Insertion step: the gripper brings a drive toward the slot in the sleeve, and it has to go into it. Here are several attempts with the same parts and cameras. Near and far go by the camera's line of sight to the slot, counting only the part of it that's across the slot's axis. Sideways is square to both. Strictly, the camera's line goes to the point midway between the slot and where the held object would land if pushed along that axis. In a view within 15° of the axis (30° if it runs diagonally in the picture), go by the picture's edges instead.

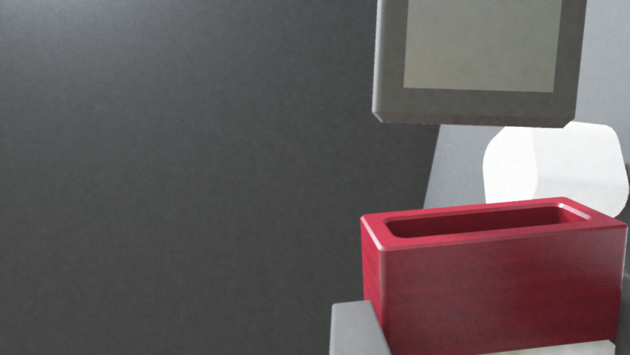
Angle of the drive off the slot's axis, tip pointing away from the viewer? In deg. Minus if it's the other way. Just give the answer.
-8
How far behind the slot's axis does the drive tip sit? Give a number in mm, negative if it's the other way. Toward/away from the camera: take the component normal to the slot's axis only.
+1.3
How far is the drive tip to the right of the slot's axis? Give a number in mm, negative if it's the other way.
-2.6
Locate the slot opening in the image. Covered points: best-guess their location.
[483, 218]
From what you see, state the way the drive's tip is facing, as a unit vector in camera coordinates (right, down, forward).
[-0.04, 0.99, 0.12]

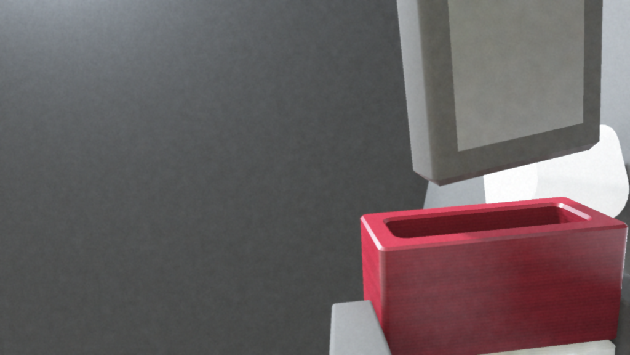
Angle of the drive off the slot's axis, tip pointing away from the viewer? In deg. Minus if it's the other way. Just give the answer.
+4
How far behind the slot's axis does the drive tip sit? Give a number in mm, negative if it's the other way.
+3.7
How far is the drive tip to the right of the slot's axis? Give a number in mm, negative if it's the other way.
+3.0
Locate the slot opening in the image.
[483, 218]
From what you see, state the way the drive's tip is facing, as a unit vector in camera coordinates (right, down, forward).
[0.15, 0.95, 0.28]

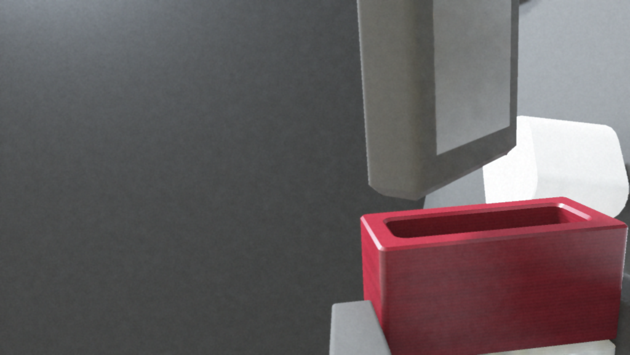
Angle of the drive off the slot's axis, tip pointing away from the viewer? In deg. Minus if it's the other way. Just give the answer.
+1
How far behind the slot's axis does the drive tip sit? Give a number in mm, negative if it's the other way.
-7.1
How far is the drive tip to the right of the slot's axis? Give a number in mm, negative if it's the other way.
-4.7
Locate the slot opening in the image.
[483, 218]
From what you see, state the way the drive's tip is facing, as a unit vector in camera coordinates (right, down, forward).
[0.09, 0.97, 0.24]

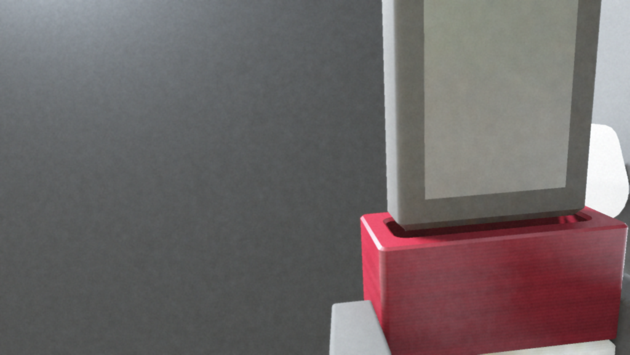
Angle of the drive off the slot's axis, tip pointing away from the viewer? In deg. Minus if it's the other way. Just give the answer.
0
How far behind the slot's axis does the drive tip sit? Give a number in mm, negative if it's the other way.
0.0
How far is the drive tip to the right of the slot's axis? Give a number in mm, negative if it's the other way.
-0.1
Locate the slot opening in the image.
[483, 218]
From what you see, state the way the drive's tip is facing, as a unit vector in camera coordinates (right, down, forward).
[0.06, 0.97, 0.24]

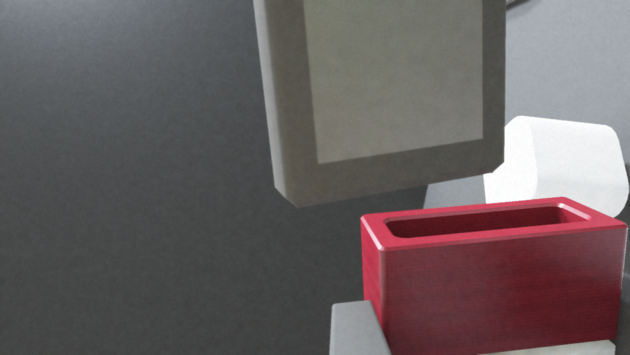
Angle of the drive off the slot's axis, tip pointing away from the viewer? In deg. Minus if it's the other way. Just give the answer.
+1
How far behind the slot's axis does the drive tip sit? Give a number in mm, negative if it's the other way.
-15.3
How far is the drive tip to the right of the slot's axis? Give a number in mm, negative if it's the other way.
-12.3
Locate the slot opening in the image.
[483, 218]
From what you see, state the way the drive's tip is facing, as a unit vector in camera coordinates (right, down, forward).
[0.09, 0.97, 0.24]

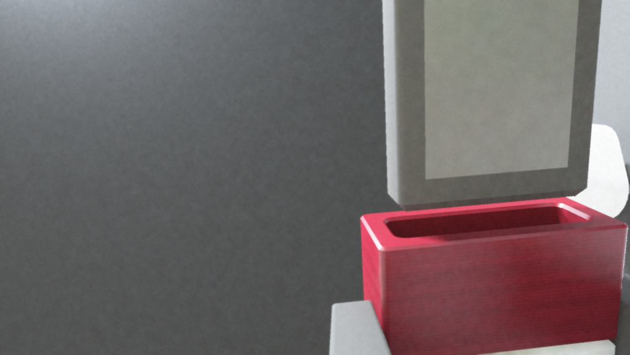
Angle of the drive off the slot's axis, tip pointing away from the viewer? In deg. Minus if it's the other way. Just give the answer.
0
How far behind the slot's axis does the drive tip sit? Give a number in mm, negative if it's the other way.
0.0
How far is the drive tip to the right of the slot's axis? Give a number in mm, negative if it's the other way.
0.0
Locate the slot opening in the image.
[483, 218]
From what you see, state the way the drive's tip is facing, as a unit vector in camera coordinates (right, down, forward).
[0.06, 0.97, 0.24]

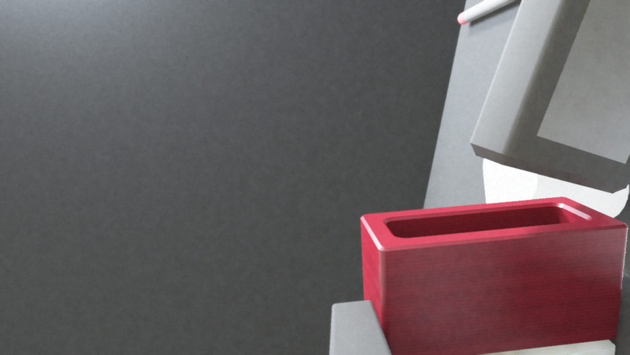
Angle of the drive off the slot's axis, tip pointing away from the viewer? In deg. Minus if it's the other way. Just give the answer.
-10
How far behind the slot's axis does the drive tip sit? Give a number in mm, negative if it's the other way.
+4.1
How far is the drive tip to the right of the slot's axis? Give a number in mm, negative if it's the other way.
+8.7
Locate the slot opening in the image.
[483, 218]
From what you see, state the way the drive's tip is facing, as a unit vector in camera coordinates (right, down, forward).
[-0.28, 0.94, 0.20]
